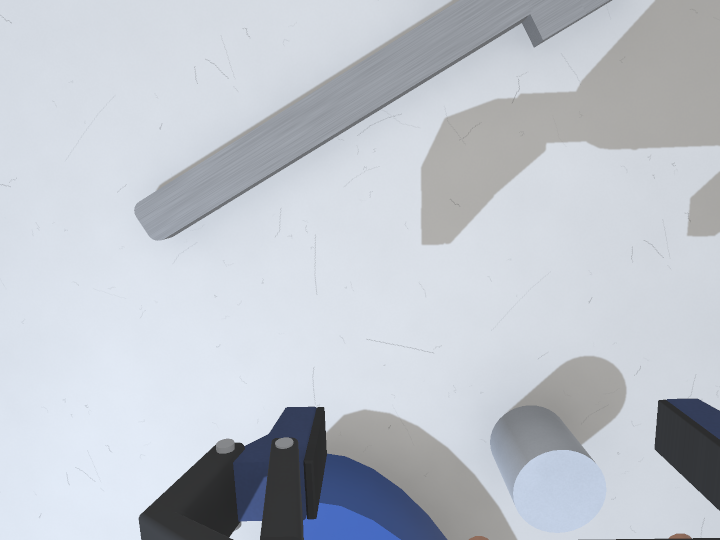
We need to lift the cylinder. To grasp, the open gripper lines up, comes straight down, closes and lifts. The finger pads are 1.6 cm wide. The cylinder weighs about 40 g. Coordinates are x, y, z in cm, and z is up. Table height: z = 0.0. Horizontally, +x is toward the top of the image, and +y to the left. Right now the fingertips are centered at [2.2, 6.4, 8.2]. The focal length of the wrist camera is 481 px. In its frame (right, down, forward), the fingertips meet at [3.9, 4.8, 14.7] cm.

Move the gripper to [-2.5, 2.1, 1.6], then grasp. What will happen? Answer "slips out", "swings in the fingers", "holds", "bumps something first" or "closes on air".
holds
